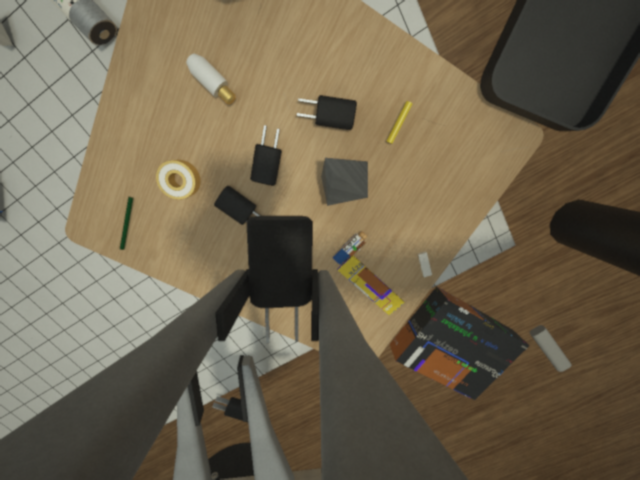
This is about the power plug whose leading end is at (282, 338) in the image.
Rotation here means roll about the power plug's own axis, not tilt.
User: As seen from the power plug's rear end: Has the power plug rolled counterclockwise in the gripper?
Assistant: Yes
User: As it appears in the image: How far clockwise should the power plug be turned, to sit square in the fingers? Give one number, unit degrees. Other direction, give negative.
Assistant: 7
